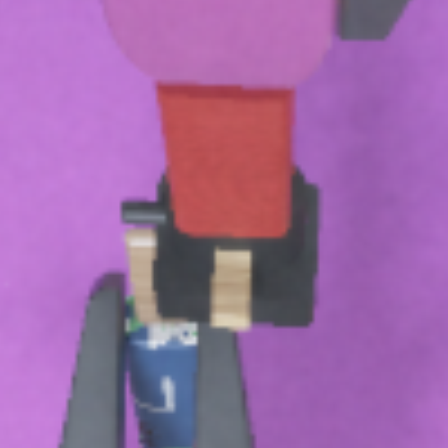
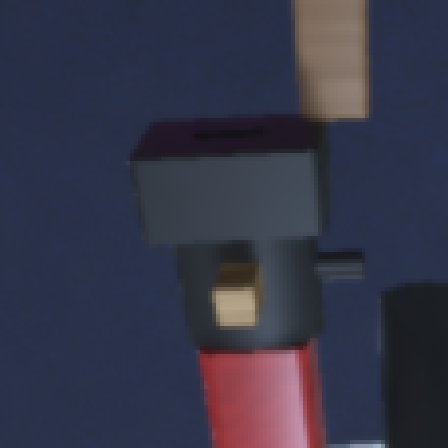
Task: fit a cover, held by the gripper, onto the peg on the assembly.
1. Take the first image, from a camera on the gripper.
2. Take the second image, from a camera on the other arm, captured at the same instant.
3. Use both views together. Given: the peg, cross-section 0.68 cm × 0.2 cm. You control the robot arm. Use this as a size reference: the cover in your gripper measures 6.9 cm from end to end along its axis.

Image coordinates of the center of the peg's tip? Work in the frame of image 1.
(153, 236)

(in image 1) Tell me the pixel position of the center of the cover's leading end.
(238, 269)

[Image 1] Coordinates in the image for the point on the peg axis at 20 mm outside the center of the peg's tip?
(145, 153)

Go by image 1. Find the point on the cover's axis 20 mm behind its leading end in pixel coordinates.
(234, 187)

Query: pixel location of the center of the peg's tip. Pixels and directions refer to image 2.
(334, 117)

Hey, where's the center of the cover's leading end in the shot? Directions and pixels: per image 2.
(230, 133)

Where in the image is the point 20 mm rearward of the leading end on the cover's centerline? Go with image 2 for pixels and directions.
(256, 330)

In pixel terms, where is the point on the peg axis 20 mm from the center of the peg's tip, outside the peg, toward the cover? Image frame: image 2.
(343, 313)

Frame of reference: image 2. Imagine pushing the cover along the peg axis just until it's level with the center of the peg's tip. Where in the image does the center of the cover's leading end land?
(230, 127)

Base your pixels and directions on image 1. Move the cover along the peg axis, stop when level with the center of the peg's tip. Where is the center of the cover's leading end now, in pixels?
(238, 271)

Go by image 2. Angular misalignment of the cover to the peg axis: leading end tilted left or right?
left

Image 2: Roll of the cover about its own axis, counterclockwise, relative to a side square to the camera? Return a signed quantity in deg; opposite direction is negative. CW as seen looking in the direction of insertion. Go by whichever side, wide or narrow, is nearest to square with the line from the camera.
9

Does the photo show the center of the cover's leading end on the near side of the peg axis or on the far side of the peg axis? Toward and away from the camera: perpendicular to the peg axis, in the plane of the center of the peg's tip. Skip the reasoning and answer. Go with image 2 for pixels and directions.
near side

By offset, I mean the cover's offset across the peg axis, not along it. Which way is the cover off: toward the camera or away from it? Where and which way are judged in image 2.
Toward the camera, 2 mm.

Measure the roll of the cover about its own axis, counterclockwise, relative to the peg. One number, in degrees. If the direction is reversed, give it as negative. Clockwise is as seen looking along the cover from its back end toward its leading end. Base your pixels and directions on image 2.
-1
